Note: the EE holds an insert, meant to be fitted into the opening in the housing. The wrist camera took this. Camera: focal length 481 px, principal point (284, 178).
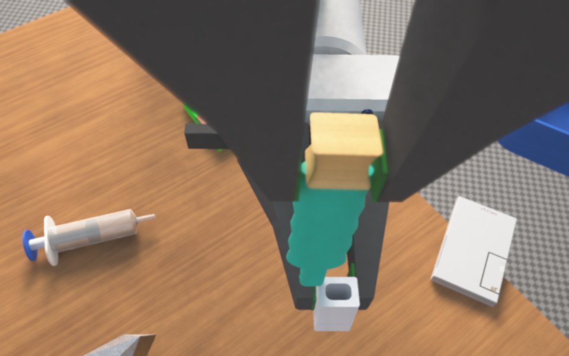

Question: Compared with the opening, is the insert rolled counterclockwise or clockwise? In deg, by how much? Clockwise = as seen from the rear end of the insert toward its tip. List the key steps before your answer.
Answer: Across its tip, its midline runs from (299, 279) to (322, 279)
Matched to the opening, that would run from (299, 279) to (322, 279)
So it's rolled about 0°
=> 0 degrees
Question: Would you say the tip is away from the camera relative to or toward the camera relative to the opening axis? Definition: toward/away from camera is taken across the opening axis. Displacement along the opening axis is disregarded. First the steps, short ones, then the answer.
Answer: Tip at (311, 279), opening at (338, 291)
Gap along the axis ≈ 0.7 mm
Pushed straight in, it lands at (311, 280)
Its miss has a component of 4.6 px away from the camera
Scale that way ≈ 2.76 px/mm
Offset = 4.6 / 2.76 = 1.7 mm
=> Away
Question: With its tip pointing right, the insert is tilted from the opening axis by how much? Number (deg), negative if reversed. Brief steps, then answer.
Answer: Tip at (311, 279)
50 mm back along its center line: (331, 194)
If it were straight, that would be at (324, 195)
The difference has a component of 5.9 px right
At about 3.96 px/mm, that's 5.9 / 3.96 = 1.5 mm
Its rear end leans asin(1.5 / 50) = 2° that way, so its tip points left
=> -2
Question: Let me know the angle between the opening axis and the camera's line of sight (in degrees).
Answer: 24
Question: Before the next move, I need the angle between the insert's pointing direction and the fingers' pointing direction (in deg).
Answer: 8
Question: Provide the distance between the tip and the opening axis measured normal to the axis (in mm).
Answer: 9.8
